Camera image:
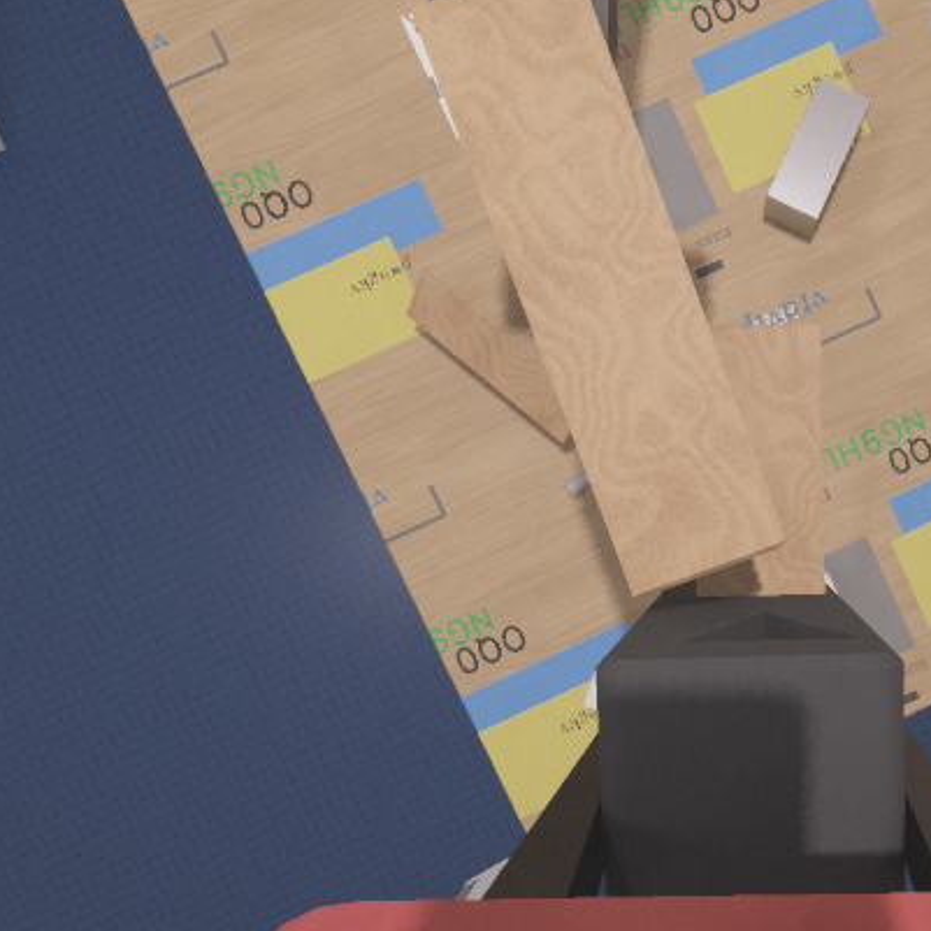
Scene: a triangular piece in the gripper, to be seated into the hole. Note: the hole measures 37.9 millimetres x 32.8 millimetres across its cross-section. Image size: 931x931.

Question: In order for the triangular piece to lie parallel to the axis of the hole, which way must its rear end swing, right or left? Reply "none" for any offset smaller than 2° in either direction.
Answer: Right
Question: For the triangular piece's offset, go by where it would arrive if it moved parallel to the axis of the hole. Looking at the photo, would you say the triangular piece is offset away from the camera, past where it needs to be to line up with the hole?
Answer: Yes
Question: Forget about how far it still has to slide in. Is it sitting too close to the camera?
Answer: No
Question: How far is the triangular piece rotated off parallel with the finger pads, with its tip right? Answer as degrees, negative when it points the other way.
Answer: +19
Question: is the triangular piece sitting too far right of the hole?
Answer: no
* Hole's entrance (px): (766, 627)
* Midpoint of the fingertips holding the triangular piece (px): (529, 103)
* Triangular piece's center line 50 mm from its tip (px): (641, 374)
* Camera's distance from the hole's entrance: 13.3 cm
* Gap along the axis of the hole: 11.1 mm
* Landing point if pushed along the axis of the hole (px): (714, 612)
